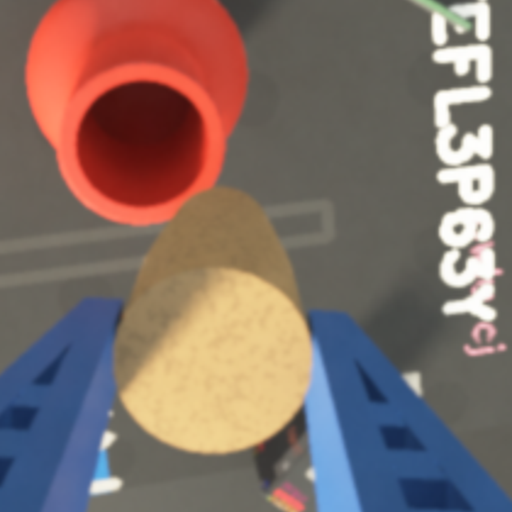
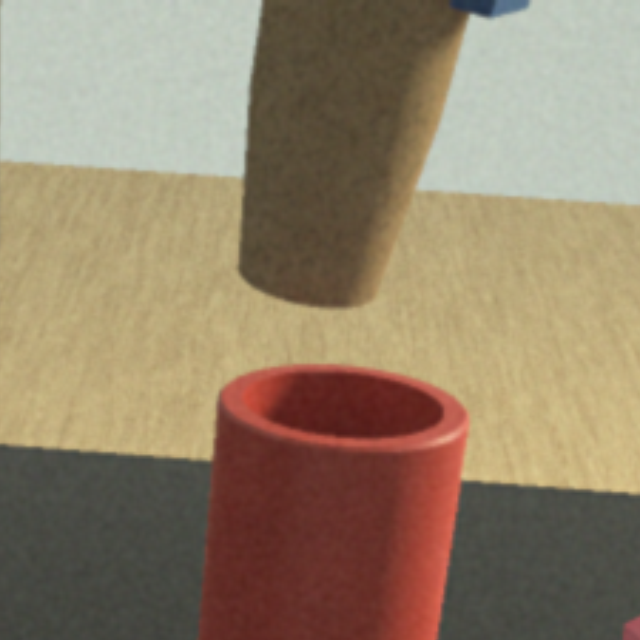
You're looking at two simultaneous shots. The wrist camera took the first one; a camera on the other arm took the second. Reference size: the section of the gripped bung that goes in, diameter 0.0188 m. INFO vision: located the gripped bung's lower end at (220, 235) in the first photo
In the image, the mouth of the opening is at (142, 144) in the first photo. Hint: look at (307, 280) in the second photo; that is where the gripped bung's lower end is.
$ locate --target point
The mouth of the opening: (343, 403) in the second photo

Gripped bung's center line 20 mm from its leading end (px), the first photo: (216, 294)
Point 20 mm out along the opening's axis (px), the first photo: (144, 187)
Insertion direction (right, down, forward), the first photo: [-0.14, -0.21, 0.97]
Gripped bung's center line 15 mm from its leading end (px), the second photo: (338, 131)
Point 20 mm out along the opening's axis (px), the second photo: (367, 192)
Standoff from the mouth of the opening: 7.5 mm
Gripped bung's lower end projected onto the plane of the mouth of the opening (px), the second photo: (300, 352)
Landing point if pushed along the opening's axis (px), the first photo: (214, 216)

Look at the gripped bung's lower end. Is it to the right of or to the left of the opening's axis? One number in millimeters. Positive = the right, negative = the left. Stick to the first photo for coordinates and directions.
8.6

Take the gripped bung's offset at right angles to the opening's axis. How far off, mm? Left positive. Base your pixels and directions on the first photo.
-8.6 mm

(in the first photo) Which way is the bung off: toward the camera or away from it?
Away from the camera, 13.3 mm.

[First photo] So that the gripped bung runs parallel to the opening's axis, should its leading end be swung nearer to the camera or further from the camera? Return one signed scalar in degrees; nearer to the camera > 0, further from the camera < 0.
2

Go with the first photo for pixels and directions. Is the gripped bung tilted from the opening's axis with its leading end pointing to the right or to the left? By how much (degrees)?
Right, 7°

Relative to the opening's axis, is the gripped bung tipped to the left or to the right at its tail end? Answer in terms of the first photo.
Left

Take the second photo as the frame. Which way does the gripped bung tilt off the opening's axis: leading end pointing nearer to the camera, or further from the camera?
Further

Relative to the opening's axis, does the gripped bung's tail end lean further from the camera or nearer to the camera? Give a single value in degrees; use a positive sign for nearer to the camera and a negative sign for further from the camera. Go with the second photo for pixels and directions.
4
